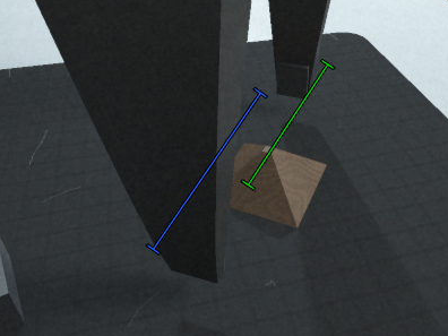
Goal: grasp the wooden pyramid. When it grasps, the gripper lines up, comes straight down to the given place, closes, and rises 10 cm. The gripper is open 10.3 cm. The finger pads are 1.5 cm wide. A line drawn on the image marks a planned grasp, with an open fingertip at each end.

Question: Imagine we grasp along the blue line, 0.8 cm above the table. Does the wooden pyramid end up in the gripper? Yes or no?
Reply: No
